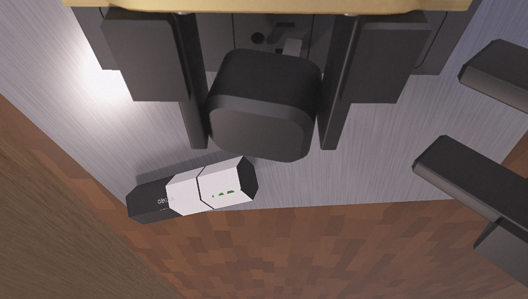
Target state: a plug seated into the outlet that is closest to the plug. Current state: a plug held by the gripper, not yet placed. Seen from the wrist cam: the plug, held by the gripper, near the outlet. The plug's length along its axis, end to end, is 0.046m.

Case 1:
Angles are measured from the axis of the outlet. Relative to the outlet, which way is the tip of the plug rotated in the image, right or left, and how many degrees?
Right, 12 degrees

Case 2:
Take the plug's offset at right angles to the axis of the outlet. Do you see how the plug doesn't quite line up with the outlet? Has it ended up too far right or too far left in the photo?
It's ended up too far right.

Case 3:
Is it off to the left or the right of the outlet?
right

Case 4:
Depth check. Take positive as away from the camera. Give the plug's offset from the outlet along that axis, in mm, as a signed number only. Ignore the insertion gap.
+4

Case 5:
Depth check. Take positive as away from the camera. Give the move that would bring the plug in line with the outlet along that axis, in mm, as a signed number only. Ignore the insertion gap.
-4

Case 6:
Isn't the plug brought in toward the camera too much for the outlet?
No
